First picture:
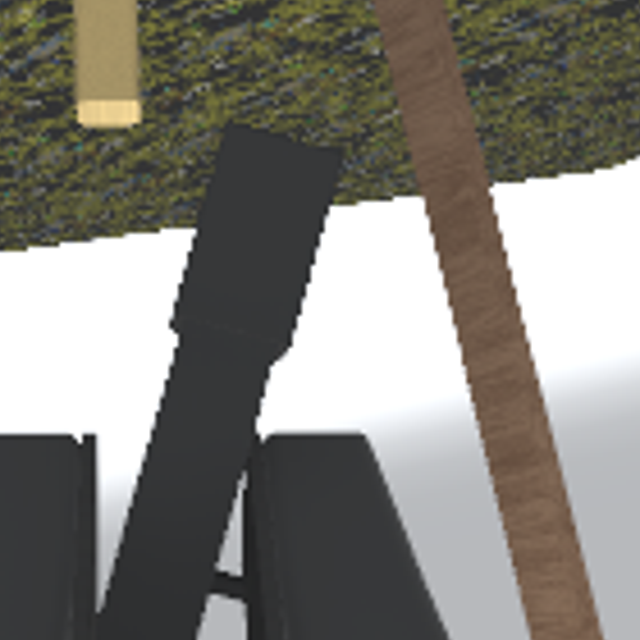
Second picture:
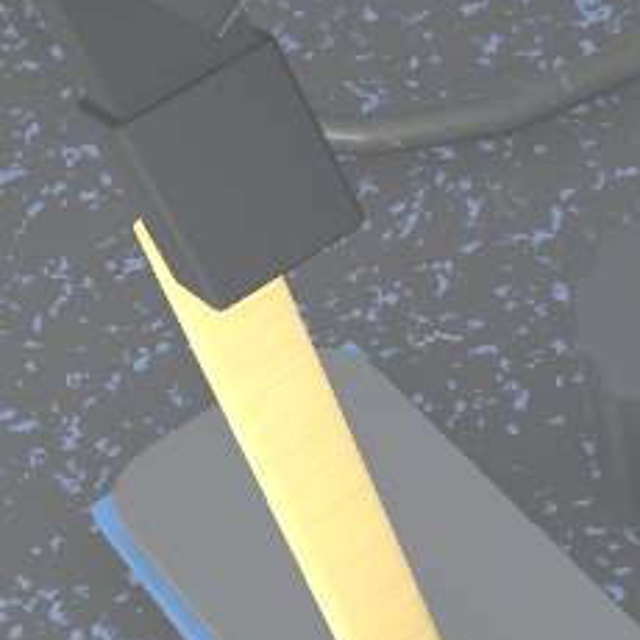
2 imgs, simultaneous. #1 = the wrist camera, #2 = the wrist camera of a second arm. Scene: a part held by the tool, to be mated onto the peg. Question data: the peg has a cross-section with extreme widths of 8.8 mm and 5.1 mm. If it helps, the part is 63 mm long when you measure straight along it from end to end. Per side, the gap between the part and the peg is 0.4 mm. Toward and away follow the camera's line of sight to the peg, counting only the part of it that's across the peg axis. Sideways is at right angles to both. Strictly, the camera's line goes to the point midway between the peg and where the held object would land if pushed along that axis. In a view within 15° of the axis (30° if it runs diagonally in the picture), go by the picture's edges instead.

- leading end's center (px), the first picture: (279, 153)
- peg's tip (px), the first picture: (108, 113)
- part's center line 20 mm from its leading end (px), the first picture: (213, 388)
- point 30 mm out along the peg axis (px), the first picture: (116, 478)
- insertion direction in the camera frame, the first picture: [-0.02, -1.00, 0.09]
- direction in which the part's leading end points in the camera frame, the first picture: [0.27, -0.96, 0.09]
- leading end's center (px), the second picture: (271, 252)
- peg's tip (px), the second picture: (190, 211)
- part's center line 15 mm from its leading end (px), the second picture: (179, 80)
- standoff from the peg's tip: 3.9 mm
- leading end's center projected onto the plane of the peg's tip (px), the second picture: (287, 288)
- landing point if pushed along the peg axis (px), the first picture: (278, 106)
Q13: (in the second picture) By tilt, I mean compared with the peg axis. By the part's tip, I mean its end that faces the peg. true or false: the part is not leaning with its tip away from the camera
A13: true
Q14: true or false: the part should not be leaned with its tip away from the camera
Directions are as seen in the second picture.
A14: false
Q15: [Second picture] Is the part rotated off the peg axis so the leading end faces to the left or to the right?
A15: right
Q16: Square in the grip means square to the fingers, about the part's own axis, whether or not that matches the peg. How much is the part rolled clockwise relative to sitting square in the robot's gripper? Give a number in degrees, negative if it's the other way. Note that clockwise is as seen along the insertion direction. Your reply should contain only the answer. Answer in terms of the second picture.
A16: 0
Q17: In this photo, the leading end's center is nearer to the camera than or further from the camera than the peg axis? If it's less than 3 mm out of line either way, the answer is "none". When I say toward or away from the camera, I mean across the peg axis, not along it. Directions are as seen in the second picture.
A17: nearer
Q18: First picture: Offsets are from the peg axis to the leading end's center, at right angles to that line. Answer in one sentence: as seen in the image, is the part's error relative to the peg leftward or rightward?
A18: Its error is rightward.
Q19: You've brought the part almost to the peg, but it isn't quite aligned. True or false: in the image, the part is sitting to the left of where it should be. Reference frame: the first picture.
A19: False
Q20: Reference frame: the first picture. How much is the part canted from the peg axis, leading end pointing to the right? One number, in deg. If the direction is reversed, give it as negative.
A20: 17
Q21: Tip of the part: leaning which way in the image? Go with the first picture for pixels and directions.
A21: Right
